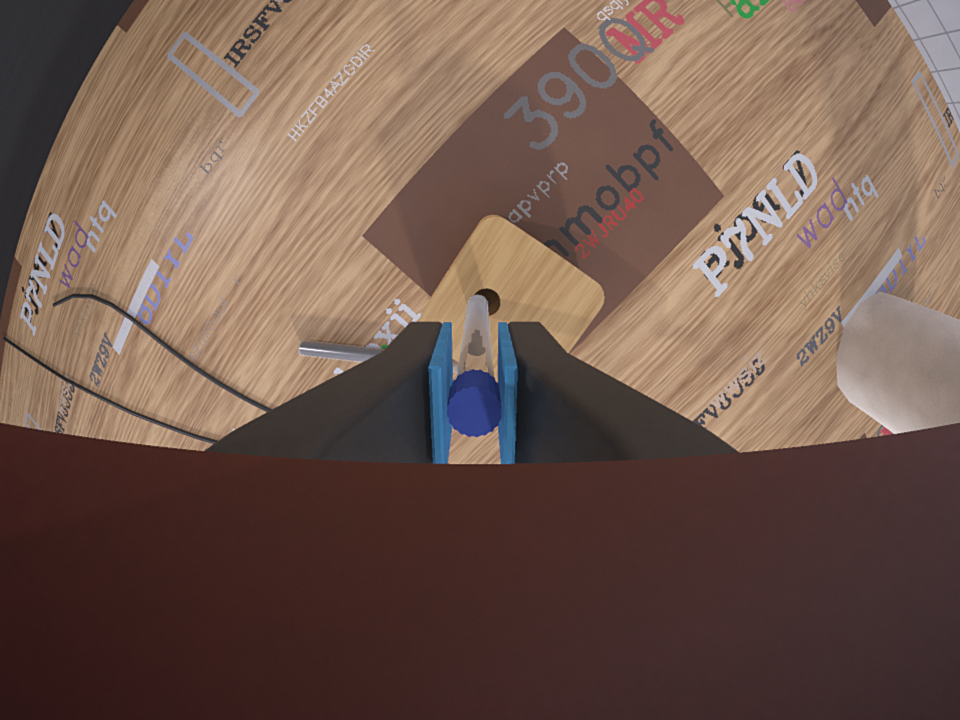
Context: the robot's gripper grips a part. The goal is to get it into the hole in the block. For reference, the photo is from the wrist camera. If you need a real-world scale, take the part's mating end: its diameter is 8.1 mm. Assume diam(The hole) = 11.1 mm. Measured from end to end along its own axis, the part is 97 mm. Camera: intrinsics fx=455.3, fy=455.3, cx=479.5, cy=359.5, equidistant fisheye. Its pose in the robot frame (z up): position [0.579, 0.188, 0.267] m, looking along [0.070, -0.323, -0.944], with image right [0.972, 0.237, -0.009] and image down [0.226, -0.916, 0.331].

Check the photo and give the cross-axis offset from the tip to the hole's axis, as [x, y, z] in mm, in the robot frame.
[3.1, 1.5, 0.0]

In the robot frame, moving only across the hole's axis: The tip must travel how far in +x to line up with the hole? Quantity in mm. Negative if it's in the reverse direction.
3

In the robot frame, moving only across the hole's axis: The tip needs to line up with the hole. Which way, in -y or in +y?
+y

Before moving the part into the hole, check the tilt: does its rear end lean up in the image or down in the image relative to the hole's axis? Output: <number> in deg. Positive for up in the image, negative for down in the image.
1.0

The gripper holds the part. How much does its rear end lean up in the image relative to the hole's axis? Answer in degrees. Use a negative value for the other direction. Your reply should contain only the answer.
1.0
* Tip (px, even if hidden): (477, 304)
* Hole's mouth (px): (486, 302)
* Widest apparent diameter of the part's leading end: 19 px
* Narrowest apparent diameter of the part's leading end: 18 px
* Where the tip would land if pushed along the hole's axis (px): (477, 304)
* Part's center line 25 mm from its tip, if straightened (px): (476, 320)
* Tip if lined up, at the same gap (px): (486, 302)
